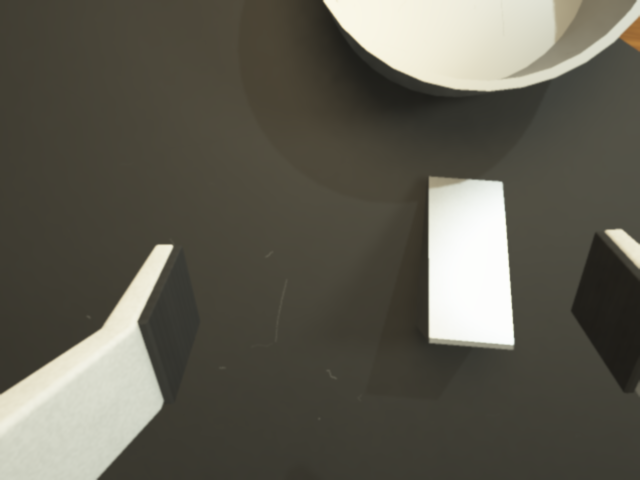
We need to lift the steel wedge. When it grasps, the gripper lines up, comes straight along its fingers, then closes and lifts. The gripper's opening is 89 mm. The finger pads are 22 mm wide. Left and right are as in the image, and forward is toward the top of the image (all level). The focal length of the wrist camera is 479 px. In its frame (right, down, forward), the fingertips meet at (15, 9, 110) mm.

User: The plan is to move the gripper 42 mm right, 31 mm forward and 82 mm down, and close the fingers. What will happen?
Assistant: The fingers miss it, and close on air.
